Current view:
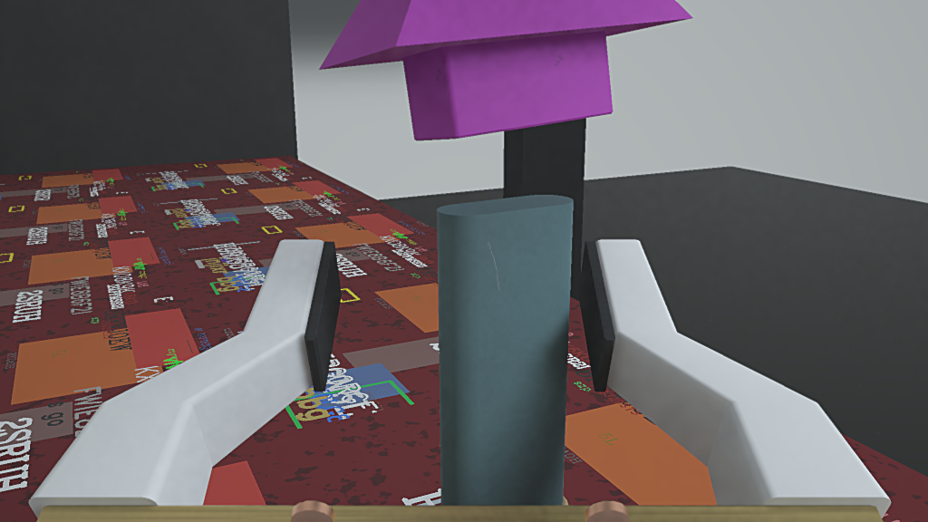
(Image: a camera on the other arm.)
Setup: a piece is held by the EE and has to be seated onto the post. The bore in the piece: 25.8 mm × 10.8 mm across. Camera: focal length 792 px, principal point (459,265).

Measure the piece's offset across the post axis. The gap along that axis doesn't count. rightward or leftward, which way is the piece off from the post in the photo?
rightward
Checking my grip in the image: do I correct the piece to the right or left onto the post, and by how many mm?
Left, 1.1 mm
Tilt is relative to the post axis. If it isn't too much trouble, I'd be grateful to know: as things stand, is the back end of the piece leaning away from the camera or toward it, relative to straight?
Away
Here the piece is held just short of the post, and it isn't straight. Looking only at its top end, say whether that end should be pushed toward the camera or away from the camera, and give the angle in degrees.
Toward the camera, 4°
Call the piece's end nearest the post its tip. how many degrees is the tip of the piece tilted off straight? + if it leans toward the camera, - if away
+4°
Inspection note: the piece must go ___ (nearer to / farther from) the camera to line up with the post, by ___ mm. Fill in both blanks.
Farther from, 2.2 mm
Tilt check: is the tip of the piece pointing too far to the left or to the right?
right
